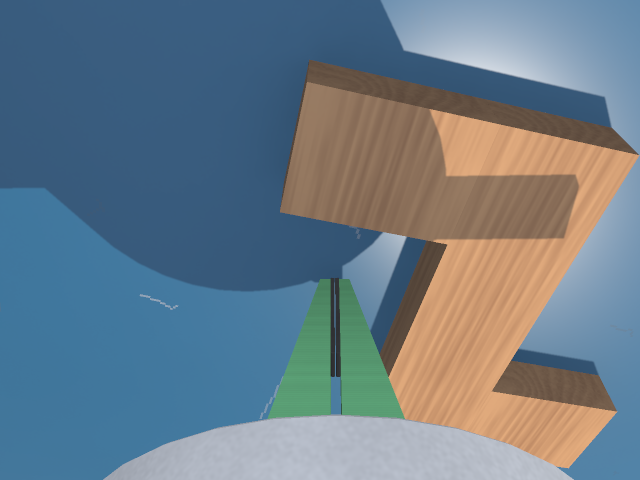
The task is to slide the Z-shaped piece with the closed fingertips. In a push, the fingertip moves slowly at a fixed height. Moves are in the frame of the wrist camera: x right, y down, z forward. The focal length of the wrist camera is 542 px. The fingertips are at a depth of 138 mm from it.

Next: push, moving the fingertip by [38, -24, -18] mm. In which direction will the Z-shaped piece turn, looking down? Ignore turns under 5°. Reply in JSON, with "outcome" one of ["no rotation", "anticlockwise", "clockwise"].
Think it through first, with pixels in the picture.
The push goes from [334, 289] to [509, 186].
In the picture, it goes mostly right.
The center of mass is at [466, 307]. Projected to the push's height, it's at [465, 302].
The push's line passes above the center of mass.
Pushing right, above the center of mass, turns it clockwise.
Answer: {"outcome": "clockwise"}
